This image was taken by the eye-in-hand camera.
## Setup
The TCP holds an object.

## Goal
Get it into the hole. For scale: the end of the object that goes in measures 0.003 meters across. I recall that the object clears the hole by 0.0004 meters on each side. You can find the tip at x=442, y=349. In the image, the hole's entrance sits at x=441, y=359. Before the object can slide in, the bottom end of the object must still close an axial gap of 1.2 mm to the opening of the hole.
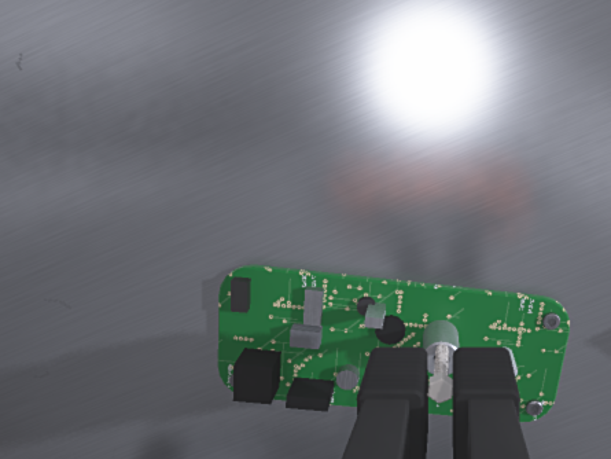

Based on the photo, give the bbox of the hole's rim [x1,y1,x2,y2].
[433, 352, 449, 367]

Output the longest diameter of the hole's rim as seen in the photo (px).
17 px

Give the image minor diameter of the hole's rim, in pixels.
15 px

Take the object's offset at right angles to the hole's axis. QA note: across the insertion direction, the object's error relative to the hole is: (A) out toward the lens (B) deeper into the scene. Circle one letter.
A

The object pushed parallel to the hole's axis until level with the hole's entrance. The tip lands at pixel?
x=441, y=347

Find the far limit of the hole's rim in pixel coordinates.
x=441, y=367

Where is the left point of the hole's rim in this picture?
x=433, y=360

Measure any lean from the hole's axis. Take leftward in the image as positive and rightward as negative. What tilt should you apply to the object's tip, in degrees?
2°

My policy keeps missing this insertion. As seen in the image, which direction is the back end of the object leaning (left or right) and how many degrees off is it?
Left, 2 degrees

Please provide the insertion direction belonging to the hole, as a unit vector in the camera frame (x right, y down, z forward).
[-0.03, -0.29, 0.96]

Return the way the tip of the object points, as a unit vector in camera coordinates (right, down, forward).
[0.00, -0.24, 0.97]
